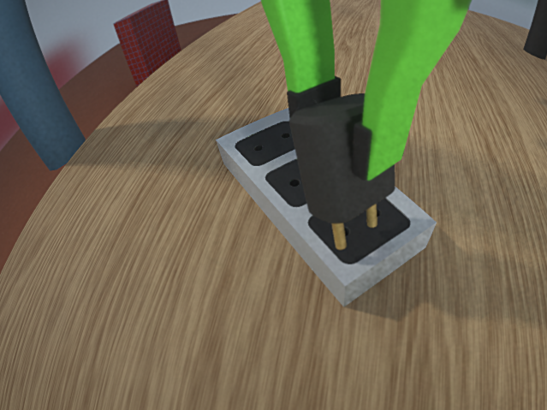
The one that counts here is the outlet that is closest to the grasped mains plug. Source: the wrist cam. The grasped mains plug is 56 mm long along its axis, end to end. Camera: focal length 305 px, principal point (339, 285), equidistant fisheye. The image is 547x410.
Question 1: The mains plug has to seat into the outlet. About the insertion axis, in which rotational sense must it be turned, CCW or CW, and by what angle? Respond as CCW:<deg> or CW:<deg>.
CW:7
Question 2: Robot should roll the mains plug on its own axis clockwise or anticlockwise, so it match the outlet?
clockwise
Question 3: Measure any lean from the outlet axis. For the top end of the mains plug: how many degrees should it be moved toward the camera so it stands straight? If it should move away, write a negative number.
+16°
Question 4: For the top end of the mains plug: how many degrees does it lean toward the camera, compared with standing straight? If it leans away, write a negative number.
-16°
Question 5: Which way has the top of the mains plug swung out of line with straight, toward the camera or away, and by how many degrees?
Away from the camera, 16°
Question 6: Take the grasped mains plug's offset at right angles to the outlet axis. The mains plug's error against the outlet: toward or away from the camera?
Toward
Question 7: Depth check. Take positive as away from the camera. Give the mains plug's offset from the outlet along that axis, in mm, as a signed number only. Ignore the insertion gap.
-12.5
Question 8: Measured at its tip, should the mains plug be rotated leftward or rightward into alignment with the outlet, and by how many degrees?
Leftward, 10°
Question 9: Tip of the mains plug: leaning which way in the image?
Right
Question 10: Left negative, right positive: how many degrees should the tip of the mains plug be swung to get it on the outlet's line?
-10°
